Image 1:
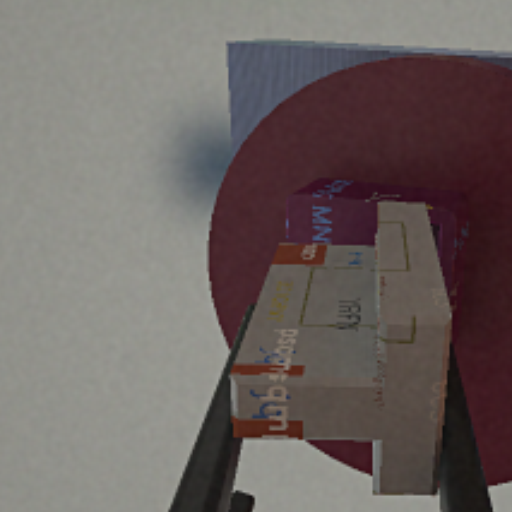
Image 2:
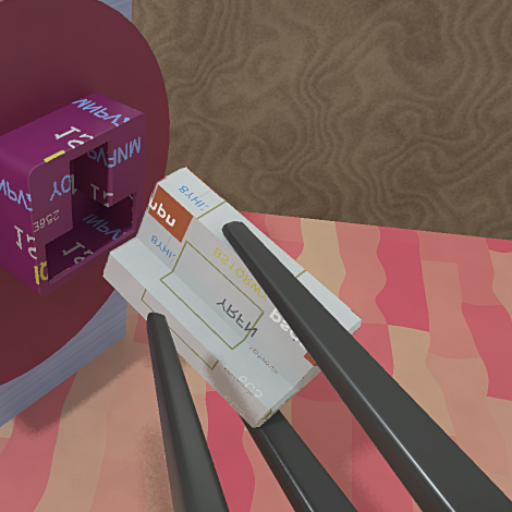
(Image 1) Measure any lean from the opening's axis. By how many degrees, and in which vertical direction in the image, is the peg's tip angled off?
2° up
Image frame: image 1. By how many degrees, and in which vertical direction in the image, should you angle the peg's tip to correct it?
2° down
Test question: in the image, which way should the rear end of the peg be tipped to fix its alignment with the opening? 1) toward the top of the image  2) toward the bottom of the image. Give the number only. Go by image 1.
1
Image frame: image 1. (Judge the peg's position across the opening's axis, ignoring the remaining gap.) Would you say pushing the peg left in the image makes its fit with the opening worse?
No
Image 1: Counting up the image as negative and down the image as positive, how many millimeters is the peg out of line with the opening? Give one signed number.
-11.2 mm
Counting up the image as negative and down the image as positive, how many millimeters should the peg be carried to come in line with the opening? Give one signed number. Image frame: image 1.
+11.2 mm
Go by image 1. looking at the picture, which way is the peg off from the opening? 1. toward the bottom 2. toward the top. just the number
2
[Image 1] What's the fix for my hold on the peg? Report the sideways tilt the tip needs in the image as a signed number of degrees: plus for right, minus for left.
16°
